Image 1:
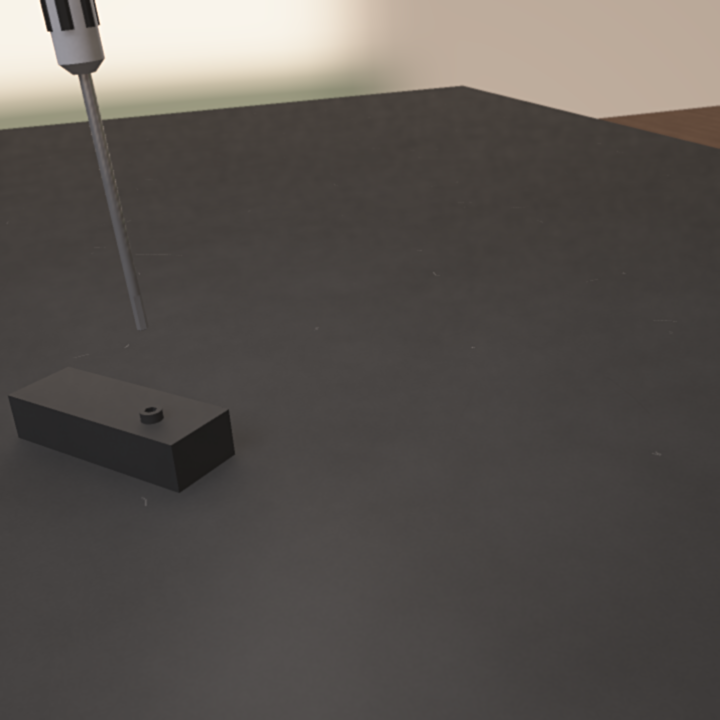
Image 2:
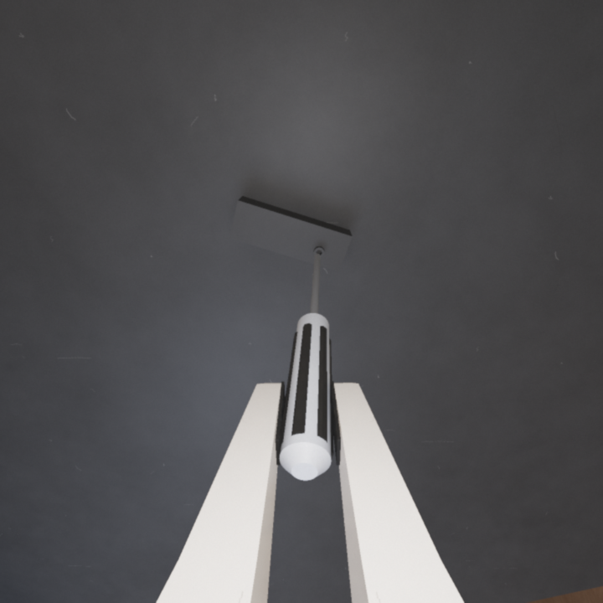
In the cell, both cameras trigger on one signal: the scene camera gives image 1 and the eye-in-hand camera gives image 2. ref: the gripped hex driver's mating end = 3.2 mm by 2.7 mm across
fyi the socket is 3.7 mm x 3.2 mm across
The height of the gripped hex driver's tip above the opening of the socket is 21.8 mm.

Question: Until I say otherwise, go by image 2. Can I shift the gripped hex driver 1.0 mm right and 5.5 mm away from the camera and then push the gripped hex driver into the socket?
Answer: No. Roll the gripped hex driver 2° counterclockwise, as seen from its rear end. Then make that move, and push it straight in.
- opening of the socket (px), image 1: [150, 409]
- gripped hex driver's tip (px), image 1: [143, 328]
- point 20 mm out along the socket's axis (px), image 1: [138, 343]
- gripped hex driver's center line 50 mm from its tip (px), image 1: [100, 143]
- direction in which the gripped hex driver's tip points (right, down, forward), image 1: [0.10, 0.90, 0.42]
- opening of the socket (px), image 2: [319, 252]
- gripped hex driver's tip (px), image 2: [317, 255]
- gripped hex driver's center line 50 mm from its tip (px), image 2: [314, 300]
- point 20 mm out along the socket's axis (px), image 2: [319, 264]
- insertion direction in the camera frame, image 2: [0.03, -0.44, 0.90]
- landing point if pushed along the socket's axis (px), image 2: [317, 243]
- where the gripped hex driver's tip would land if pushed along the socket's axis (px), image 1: [155, 400]
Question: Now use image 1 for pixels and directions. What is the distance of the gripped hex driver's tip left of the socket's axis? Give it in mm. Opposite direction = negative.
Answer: -1.9
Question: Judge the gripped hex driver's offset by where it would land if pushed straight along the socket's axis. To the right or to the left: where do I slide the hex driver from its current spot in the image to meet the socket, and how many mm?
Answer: To the left, 1.9 mm
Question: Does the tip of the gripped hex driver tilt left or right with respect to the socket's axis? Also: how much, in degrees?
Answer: right, 3°
